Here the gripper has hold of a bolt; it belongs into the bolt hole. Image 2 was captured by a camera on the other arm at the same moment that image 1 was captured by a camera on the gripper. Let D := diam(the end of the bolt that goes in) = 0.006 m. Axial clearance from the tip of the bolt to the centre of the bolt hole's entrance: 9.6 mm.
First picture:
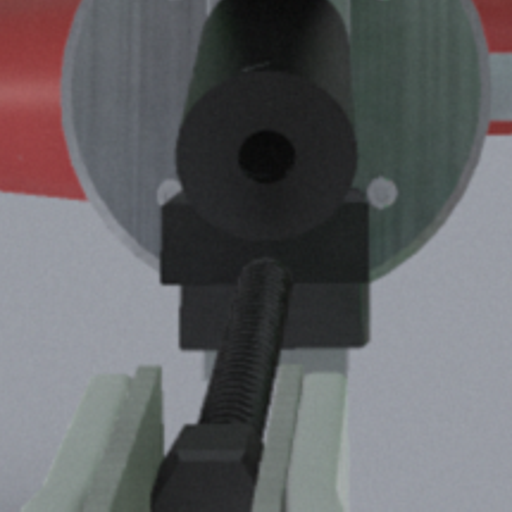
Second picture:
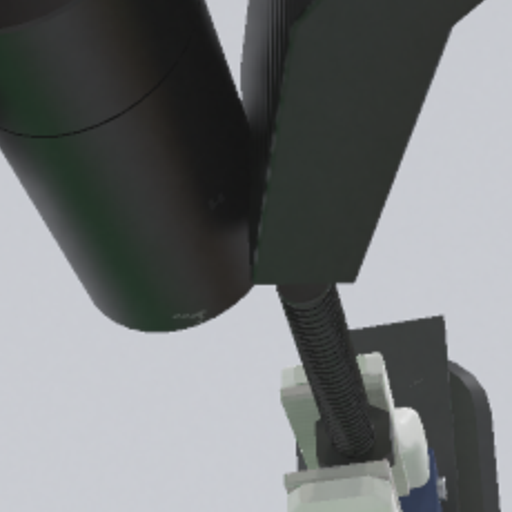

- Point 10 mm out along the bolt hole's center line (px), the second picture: [206, 300]
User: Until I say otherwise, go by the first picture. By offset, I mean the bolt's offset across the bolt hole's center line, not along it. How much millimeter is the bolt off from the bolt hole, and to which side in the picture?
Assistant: 0.9 mm to the right
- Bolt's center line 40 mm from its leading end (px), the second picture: [355, 444]
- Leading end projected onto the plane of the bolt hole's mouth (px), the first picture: [268, 243]
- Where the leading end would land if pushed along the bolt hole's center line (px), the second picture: [282, 219]
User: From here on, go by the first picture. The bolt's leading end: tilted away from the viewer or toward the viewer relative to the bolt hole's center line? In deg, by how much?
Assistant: Away, 2.0°
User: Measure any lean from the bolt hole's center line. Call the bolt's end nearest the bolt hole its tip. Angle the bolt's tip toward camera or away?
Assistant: toward
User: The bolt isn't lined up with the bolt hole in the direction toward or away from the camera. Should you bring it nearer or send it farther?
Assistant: Nearer
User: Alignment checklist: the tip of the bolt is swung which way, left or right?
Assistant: right
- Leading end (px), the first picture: [266, 282]
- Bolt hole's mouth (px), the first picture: [266, 157]
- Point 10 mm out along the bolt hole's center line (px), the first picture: [264, 193]
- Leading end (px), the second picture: [303, 278]
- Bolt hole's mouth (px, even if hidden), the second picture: [178, 241]
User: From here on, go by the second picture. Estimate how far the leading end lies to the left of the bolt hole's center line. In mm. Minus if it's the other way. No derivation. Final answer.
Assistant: -9.8
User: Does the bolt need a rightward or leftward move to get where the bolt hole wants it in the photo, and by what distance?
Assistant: Leftward, 9.8 mm
